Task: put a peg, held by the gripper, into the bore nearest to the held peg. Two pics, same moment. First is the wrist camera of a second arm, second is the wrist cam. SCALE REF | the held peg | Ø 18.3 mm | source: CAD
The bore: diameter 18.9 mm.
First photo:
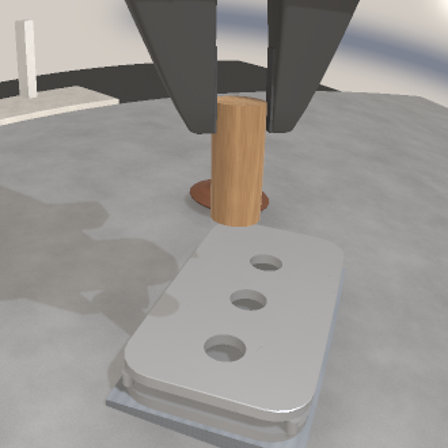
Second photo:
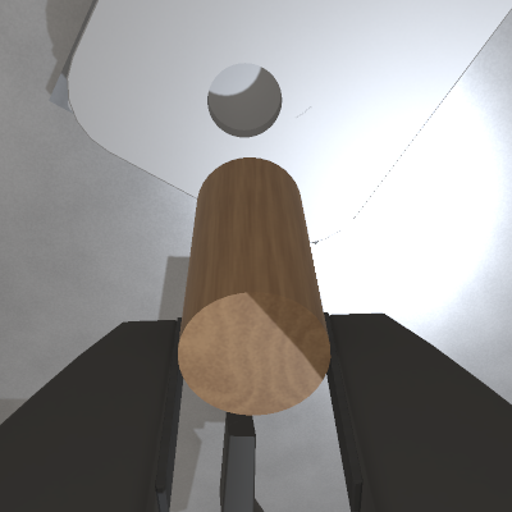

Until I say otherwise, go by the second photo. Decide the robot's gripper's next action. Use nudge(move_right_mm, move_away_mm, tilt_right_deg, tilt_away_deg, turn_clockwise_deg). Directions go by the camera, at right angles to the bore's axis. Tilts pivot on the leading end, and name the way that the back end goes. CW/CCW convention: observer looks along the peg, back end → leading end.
nudge(-0.2, -0.2, 0, 0, 0)

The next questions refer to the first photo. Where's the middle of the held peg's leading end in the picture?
(235, 216)

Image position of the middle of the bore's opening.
(225, 347)

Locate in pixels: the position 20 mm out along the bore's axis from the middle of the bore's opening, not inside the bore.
(228, 311)

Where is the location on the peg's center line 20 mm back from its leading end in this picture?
(237, 165)

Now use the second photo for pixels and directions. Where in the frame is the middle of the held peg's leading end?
(249, 207)

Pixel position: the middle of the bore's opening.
(244, 101)

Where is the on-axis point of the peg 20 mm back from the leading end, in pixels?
(251, 263)

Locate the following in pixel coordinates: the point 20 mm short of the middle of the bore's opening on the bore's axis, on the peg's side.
(245, 126)

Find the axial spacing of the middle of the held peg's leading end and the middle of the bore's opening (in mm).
63.2 mm

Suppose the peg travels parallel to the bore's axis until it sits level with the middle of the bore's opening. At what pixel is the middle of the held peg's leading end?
(245, 102)

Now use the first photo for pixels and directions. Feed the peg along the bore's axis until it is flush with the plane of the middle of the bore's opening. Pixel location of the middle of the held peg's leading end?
(225, 348)
